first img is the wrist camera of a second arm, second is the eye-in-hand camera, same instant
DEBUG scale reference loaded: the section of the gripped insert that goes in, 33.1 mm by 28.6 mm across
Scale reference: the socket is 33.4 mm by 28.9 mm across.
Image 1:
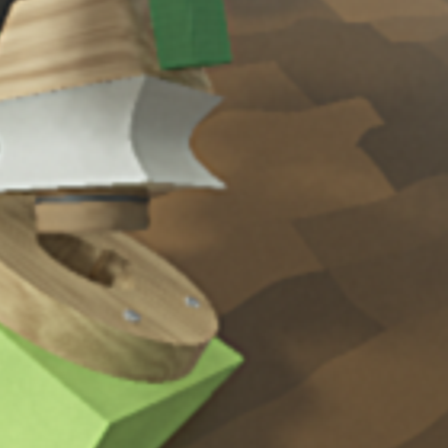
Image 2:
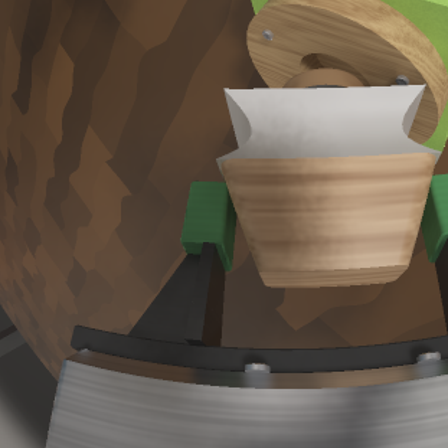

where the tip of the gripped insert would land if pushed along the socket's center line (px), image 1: (78, 259)
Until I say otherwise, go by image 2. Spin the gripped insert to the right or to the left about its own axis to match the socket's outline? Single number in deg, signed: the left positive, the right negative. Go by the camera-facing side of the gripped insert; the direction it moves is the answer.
7.5
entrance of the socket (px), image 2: (335, 83)
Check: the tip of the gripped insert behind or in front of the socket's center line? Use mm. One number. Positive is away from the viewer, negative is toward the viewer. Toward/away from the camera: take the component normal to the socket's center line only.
-3.6
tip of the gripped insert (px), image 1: (92, 231)
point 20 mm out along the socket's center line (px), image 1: (120, 191)
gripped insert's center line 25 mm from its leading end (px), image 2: (326, 162)
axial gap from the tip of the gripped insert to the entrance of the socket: 8.4 mm
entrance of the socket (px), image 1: (86, 258)
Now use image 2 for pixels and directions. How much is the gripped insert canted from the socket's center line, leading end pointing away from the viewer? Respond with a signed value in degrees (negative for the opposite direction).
13.6
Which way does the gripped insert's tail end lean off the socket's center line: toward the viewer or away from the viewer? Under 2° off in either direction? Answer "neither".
toward
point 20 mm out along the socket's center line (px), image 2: (307, 128)
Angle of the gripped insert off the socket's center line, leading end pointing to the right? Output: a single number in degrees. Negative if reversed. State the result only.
-28.5
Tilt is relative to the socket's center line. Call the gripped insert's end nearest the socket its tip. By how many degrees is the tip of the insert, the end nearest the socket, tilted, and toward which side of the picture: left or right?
28.5° to the left
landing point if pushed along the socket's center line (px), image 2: (334, 75)
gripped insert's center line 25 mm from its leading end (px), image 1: (91, 132)
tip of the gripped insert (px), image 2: (322, 94)
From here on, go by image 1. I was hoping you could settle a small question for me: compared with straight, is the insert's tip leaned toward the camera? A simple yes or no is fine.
Yes
